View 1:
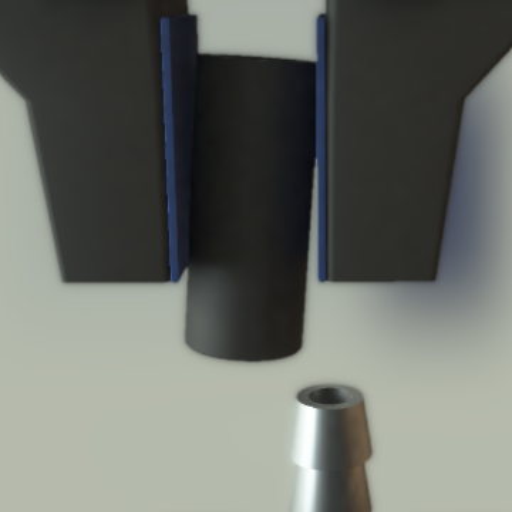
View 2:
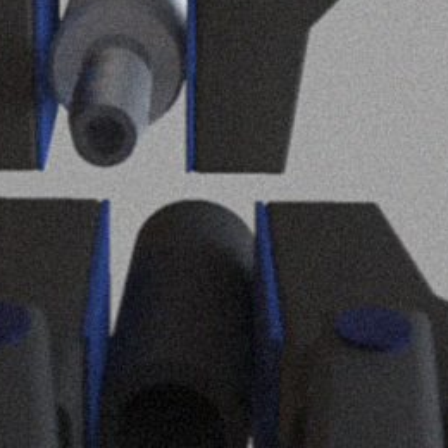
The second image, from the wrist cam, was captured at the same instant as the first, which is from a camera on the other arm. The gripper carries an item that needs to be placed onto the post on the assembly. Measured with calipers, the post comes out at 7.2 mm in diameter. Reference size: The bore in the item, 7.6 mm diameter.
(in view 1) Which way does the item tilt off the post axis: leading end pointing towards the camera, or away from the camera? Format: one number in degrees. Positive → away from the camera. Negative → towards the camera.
-4
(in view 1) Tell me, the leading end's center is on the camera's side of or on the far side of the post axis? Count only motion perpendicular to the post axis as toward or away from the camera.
far side
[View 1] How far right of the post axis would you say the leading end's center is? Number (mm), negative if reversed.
-7.4
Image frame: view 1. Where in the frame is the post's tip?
[330, 396]
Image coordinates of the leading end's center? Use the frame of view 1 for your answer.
[243, 345]
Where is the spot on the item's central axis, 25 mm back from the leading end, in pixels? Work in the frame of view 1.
[259, 65]
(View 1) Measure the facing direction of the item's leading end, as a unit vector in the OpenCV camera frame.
[-0.07, 0.97, 0.23]
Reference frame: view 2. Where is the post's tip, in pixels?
[104, 136]
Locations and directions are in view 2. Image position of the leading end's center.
[196, 255]
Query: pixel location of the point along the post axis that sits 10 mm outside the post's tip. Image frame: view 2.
[96, 177]
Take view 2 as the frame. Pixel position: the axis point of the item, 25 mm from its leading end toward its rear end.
[170, 427]
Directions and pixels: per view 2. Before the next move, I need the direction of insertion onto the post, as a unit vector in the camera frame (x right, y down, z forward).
[0.03, -0.19, 0.98]
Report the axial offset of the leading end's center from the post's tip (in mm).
0.7 mm
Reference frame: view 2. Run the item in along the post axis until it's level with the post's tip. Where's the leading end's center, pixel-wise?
[196, 252]
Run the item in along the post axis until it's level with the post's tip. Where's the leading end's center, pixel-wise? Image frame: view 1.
[243, 352]
